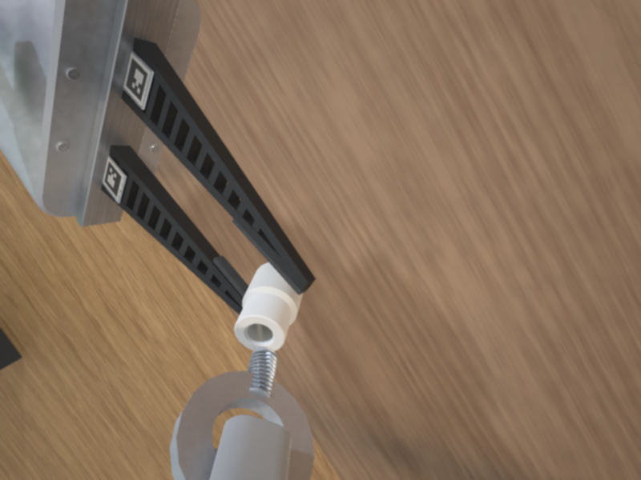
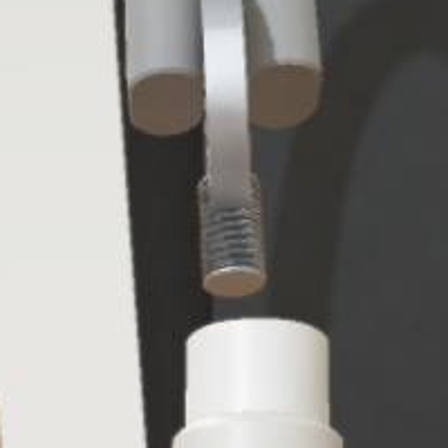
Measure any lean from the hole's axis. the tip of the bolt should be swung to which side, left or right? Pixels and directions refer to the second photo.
left
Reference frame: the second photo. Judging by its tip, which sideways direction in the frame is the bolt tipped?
Right
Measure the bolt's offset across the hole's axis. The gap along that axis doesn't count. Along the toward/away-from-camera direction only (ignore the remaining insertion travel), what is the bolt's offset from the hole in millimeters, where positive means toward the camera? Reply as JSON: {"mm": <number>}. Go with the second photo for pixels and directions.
{"mm": -3}
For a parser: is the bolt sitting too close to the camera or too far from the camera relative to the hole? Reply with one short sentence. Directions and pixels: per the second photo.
It is too far from the camera.
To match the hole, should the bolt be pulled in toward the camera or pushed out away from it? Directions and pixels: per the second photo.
Pulled in
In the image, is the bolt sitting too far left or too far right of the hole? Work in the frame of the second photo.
Left
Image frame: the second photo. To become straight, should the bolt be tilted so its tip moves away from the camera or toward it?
It should be tilted so its tip moves away from the camera.
